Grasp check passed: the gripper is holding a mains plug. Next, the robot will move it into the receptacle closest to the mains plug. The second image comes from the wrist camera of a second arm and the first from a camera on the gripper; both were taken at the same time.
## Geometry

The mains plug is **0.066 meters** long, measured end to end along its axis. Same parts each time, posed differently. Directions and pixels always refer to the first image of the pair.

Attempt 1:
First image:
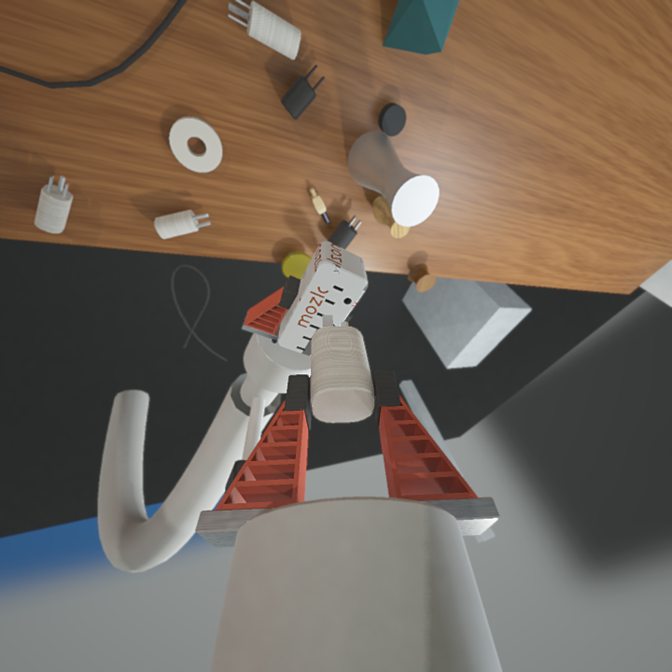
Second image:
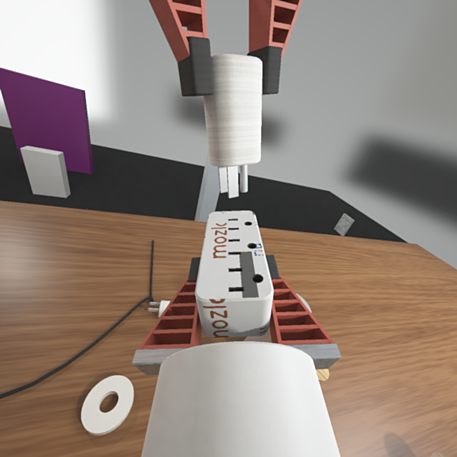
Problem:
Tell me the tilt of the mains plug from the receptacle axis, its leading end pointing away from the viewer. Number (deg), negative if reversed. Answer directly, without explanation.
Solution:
6

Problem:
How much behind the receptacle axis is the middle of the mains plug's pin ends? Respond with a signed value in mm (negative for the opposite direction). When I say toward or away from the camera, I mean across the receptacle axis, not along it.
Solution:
1.7
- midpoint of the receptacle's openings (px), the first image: [340, 298]

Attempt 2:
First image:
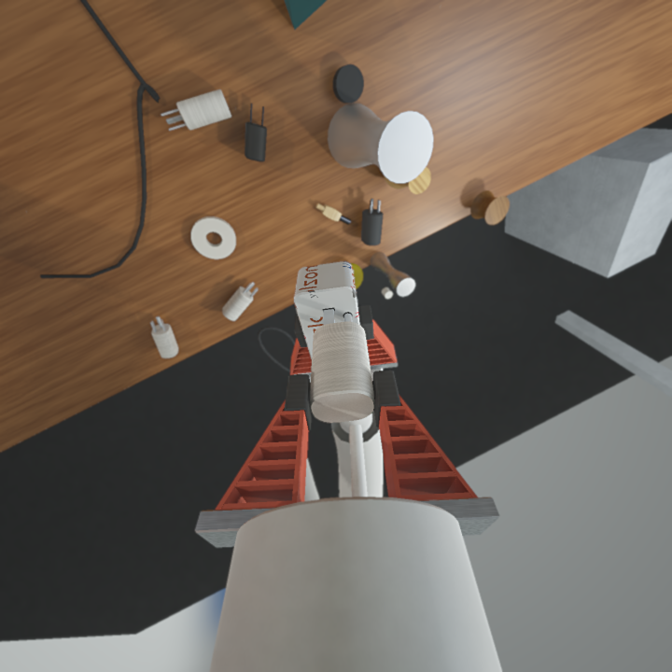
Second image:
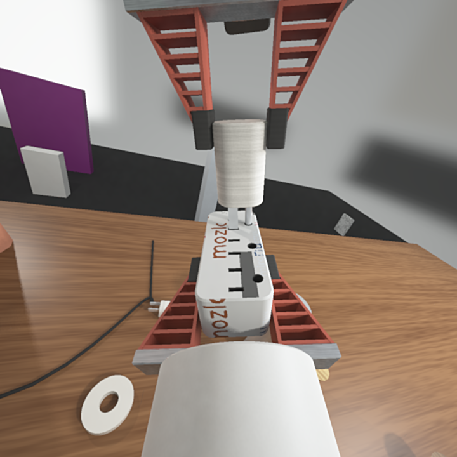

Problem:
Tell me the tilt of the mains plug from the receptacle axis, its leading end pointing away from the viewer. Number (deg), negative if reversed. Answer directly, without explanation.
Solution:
0

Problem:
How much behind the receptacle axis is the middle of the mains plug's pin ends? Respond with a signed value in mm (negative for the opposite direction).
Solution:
0.0
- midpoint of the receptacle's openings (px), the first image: [338, 316]

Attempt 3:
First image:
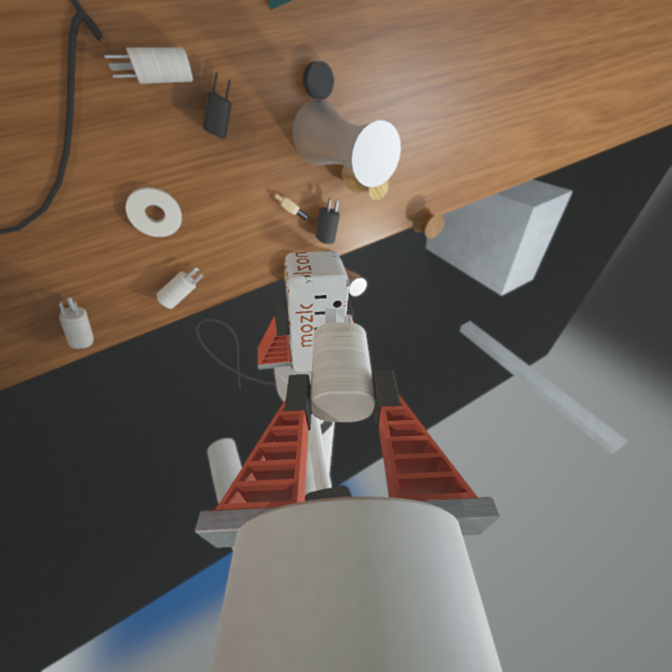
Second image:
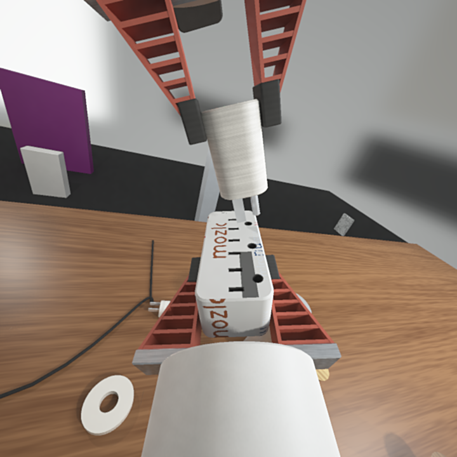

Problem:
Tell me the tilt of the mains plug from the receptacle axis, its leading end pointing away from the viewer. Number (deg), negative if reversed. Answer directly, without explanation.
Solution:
3

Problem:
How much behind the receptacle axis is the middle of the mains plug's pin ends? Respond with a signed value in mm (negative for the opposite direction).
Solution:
4.9
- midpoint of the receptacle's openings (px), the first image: [328, 304]

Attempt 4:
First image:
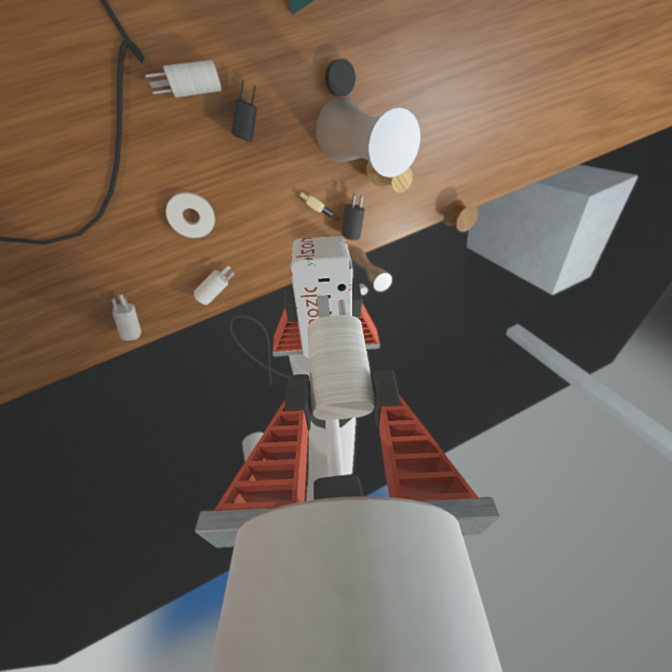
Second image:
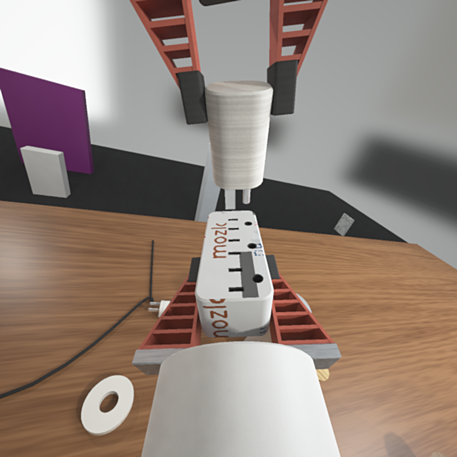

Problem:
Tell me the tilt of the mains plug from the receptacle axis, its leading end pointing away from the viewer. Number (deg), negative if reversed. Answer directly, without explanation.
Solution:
-14

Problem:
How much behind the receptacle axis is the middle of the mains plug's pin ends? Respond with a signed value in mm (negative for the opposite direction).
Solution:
-1.1
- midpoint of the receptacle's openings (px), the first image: [332, 288]

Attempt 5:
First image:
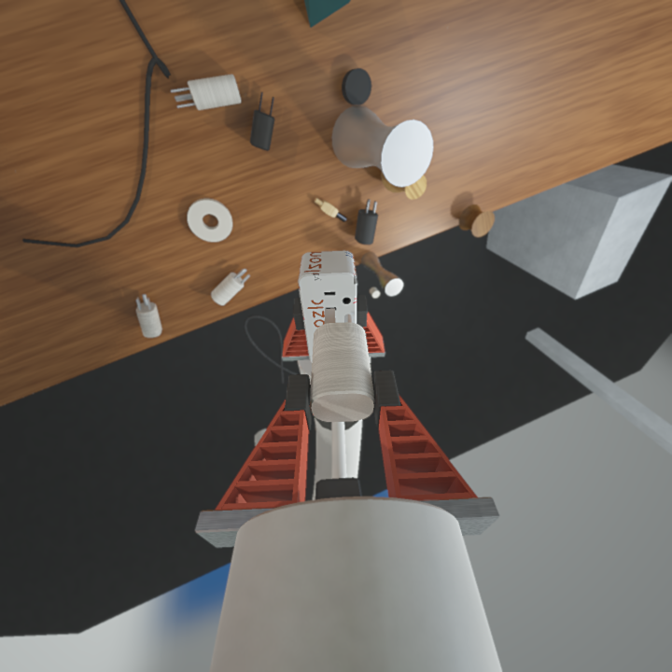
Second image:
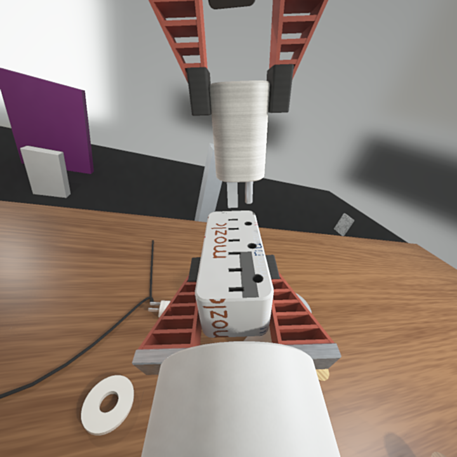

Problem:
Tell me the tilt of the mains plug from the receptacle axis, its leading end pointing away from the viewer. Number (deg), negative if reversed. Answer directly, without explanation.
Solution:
0

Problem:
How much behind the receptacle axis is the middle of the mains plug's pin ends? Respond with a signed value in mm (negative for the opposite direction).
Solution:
0.0
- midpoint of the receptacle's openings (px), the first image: [337, 301]

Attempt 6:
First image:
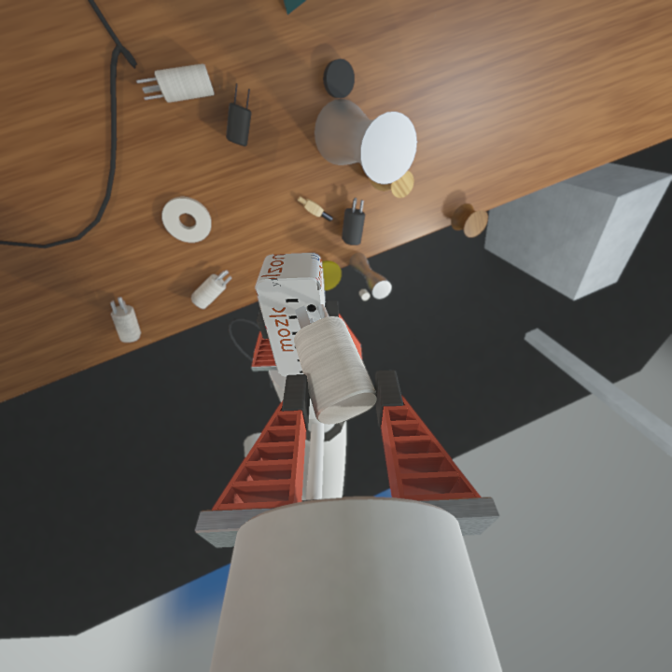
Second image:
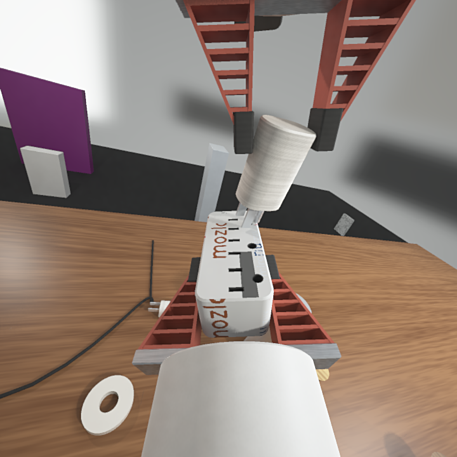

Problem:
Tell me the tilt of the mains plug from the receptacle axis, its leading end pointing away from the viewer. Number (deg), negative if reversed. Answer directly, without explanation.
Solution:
-6
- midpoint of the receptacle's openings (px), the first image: [301, 308]
